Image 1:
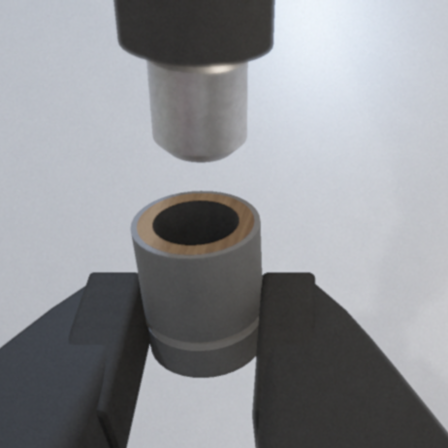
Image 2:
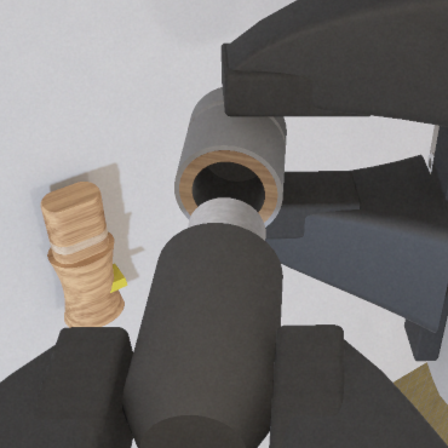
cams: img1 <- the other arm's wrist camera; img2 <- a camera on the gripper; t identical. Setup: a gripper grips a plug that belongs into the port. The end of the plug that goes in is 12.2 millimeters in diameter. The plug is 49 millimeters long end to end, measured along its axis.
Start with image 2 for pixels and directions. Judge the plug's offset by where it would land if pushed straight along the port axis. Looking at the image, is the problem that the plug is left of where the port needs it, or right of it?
It's right of it.
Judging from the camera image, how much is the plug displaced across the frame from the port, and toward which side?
1 mm toward the right
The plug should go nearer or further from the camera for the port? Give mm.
Further, 2 mm.
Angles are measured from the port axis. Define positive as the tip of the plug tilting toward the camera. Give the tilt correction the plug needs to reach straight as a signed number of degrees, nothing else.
2.9
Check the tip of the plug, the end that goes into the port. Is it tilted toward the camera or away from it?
Away from it
